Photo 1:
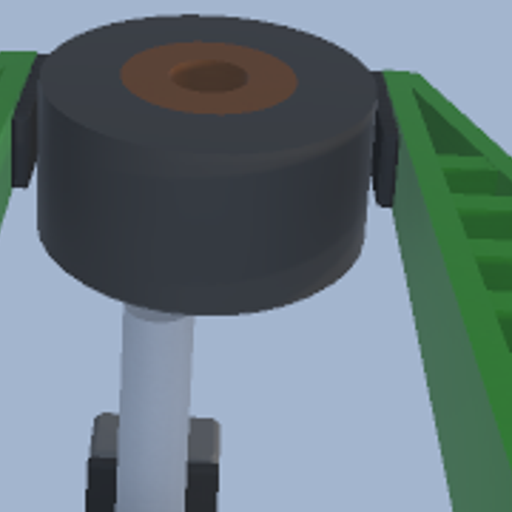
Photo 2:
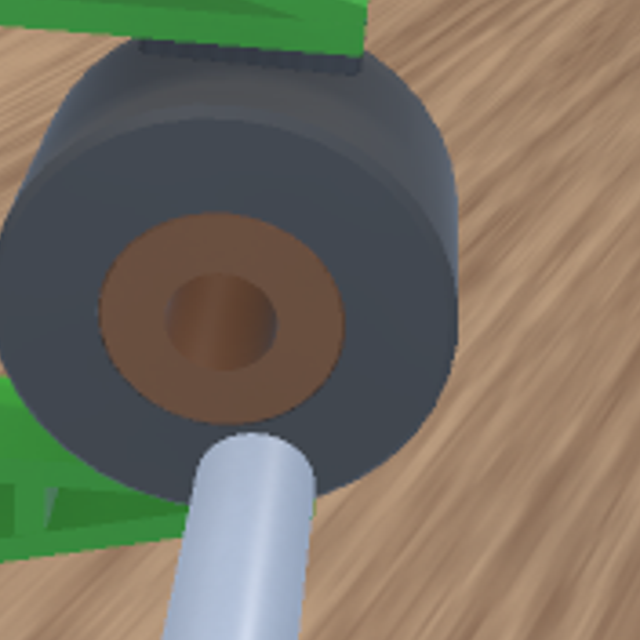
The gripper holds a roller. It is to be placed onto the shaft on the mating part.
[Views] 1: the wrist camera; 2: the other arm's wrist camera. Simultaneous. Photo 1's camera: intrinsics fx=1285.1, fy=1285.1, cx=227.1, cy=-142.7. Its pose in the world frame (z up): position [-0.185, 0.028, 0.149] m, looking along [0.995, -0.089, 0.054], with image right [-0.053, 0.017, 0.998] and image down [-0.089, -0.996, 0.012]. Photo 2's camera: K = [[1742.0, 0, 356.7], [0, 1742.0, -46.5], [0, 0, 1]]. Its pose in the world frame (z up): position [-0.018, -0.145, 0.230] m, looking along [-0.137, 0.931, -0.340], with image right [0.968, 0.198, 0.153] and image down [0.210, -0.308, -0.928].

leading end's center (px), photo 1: (201, 224)
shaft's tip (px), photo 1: (159, 301)
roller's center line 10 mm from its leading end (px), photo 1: (205, 145)
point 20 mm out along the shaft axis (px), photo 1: (166, 150)
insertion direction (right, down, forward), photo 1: [-0.05, 0.97, 0.24]
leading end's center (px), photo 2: (221, 322)
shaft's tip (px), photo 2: (255, 482)
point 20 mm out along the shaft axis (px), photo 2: (279, 328)
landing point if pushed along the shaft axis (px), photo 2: (199, 424)
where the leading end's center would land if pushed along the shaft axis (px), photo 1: (195, 325)

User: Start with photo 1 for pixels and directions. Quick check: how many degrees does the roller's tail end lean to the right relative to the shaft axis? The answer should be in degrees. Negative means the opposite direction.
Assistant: 0.0

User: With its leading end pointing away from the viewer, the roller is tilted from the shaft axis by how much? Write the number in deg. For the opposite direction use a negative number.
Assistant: 0.0

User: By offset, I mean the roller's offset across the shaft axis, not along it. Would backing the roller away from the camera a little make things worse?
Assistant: No
